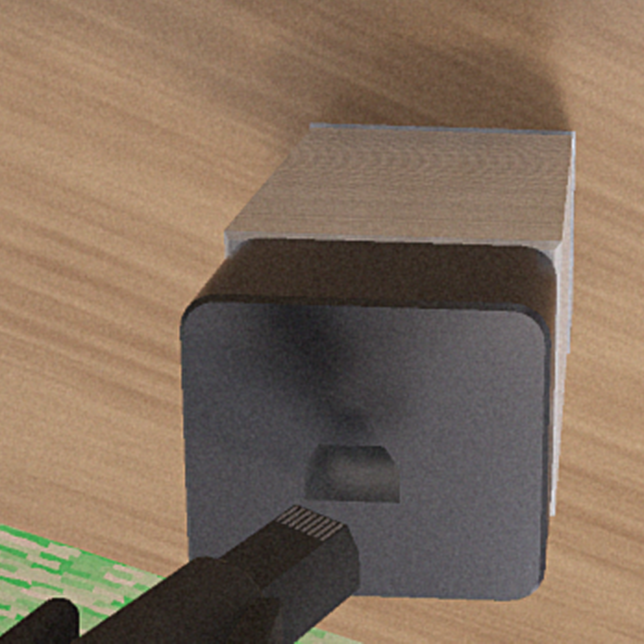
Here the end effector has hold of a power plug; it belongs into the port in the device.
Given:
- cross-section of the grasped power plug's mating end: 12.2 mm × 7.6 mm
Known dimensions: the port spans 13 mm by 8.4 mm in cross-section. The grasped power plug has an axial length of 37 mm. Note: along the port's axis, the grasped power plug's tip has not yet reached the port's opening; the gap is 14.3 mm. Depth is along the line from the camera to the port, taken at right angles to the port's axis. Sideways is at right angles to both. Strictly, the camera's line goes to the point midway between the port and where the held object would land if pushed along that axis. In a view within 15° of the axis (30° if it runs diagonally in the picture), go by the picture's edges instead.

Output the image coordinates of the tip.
[323, 542]

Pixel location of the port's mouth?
[351, 473]

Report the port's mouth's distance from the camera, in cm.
17.2 cm

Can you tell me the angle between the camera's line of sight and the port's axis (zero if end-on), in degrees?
35.6 degrees

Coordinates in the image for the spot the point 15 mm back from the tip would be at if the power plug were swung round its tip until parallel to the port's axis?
[289, 632]

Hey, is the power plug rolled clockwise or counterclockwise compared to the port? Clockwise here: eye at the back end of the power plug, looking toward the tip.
counterclockwise

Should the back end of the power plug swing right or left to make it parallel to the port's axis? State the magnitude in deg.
right, 28.3 degrees

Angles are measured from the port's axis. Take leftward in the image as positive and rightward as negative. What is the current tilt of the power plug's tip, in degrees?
-28.3°

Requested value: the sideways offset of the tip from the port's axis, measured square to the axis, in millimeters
0.4 mm
